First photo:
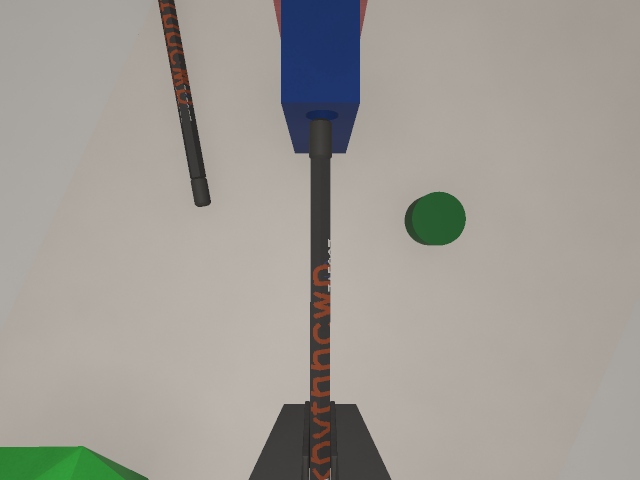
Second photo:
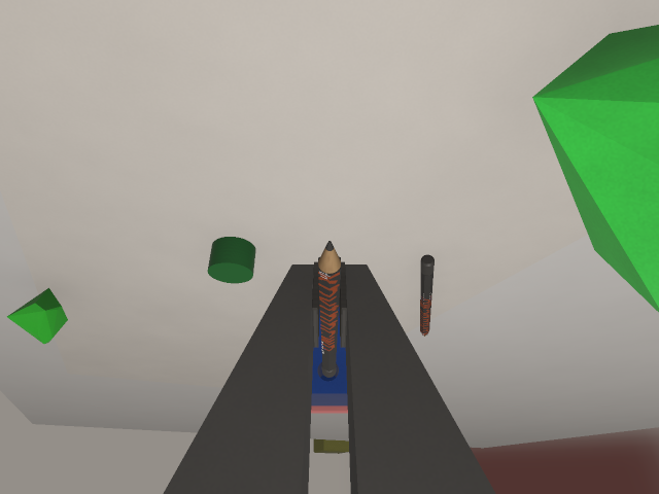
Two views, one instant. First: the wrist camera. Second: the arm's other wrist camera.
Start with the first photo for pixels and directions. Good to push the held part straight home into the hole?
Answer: Yes. It's lined up and straight, so push it straight in.

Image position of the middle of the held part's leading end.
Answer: [320, 120]

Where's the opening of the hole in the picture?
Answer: [322, 115]

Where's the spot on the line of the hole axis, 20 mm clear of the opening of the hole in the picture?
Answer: [322, 176]

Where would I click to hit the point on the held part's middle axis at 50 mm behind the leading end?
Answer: [320, 275]

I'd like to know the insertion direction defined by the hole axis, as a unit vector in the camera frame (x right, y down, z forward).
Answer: [0.00, -1.00, 0.01]

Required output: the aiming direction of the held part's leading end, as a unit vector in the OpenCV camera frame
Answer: [0.00, -1.00, 0.01]

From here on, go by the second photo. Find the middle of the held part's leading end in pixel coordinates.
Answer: [329, 370]

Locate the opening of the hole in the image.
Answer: [328, 370]

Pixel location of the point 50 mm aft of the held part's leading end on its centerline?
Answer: [329, 340]

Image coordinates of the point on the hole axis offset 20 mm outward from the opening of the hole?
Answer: [328, 359]

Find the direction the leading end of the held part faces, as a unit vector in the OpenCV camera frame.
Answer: [0.00, 0.51, 0.86]

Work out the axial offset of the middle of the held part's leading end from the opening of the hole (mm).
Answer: 1.9 mm

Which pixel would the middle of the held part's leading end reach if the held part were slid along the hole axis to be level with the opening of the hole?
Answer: [329, 371]

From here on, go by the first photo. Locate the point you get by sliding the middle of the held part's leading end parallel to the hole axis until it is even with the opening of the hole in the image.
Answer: [320, 114]

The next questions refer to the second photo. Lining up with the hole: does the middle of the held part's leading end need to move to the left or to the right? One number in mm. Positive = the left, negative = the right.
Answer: 0.5
